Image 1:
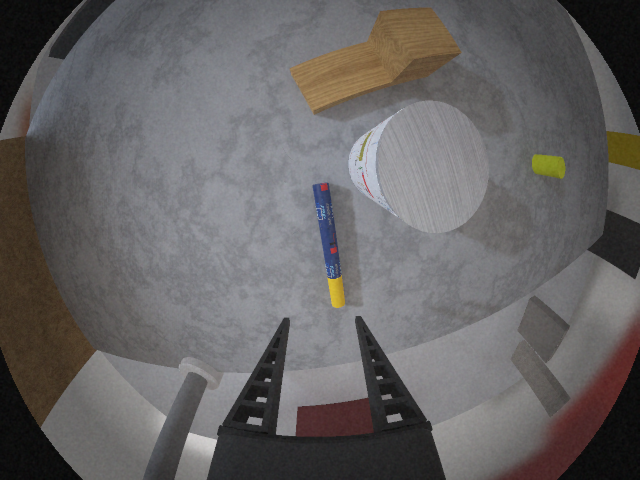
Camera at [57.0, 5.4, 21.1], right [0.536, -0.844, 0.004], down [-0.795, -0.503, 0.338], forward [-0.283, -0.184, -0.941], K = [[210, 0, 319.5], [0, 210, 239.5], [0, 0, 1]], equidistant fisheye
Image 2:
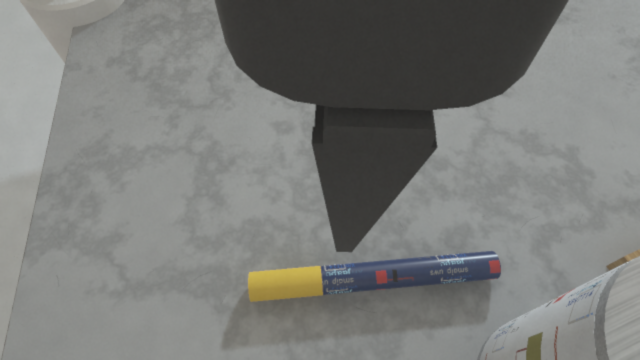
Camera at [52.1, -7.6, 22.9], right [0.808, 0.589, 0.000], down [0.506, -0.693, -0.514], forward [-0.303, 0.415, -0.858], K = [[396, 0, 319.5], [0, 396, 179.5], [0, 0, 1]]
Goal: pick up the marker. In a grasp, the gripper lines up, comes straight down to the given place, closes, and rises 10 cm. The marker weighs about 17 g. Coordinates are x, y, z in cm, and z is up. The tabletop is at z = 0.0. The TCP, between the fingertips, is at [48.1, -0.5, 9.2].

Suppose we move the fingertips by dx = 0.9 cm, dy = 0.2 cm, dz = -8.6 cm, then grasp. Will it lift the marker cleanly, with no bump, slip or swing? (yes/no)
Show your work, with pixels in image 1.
Open fingertips: [301, 261] and [346, 260]
Their height above the table: 0.5 cm
Way in: clear.
The fingers overlap it by 1.1 cm from their tips.
Width at the pads: 1.5 cm
Once gripped, the pads press on it head-on.
Weight: about 17 g
Center of mass: [330, 251], 1.3 cm horizontally from the middle of where it's gripped
The pads can hold that.
Answer: yes

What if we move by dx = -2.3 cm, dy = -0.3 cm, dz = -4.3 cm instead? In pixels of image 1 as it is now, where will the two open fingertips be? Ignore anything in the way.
[286, 307] and [336, 307]

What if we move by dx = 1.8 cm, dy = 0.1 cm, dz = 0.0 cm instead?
[300, 304] and [369, 301]

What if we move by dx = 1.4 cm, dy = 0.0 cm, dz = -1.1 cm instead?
[299, 300] and [364, 298]

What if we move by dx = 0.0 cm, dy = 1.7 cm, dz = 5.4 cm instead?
[251, 369] and [342, 372]
